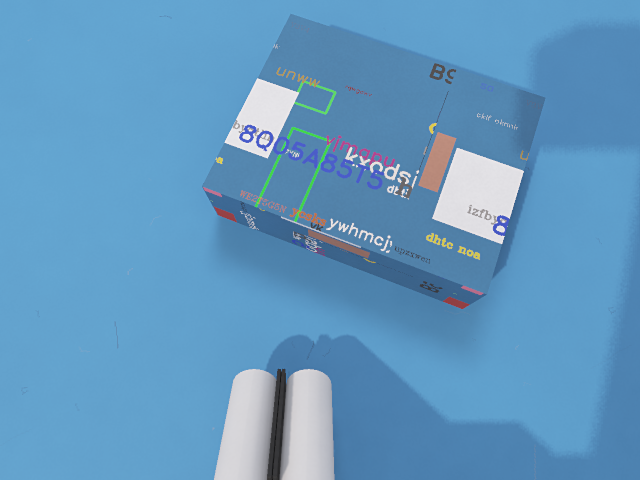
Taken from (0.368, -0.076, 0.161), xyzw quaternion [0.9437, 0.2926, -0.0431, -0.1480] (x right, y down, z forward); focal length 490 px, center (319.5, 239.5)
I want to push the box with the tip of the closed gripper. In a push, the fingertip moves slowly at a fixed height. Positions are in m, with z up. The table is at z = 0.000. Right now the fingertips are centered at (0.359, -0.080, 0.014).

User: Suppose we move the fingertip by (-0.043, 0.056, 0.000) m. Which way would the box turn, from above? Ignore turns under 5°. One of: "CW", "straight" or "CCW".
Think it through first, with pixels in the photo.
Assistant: The push goes from (282, 386) to (276, 163).
In the photo, it goes mostly up.
The center of mass is at (375, 158).
The push's line passes left of the center of mass.
Pushing up, left of the center of mass, turns it clockwise.
Answer: CW

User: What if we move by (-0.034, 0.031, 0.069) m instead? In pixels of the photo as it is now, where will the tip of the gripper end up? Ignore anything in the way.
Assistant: (202, 118)

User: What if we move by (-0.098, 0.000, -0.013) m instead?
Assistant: (55, 220)
